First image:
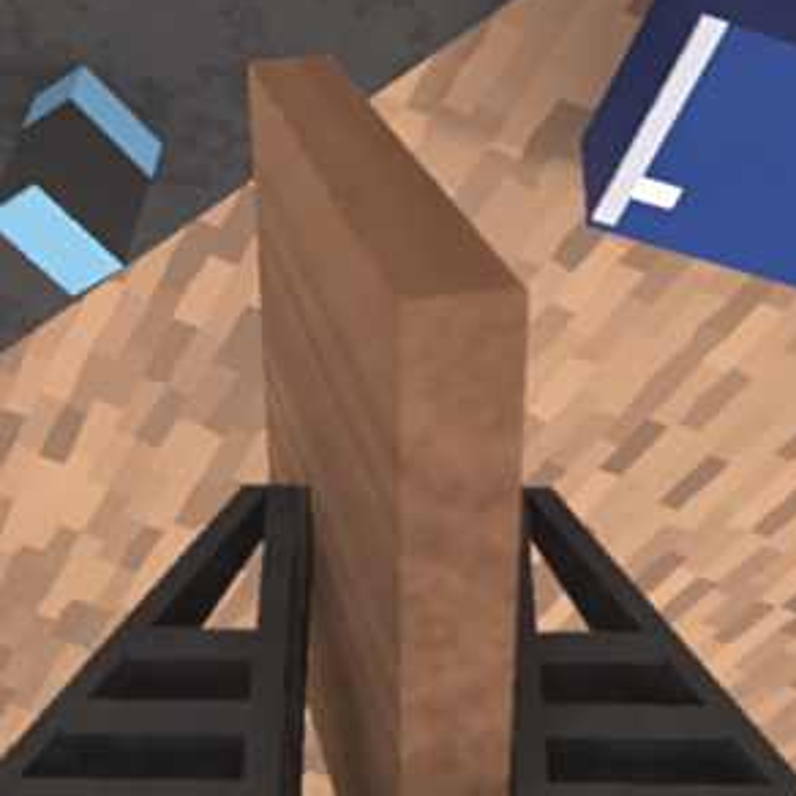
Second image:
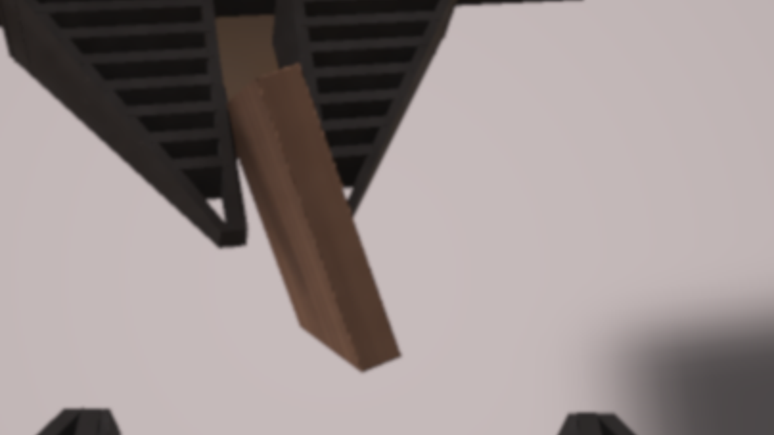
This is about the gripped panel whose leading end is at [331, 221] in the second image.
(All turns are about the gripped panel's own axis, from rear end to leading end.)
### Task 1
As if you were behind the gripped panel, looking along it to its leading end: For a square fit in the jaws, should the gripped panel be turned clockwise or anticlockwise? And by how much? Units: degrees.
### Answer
15.2° anticlockwise
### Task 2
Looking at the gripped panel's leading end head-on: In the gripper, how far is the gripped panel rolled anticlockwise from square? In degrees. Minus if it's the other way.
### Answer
15.2
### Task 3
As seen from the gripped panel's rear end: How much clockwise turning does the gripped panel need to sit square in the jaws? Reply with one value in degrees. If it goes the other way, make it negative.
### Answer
-15.2
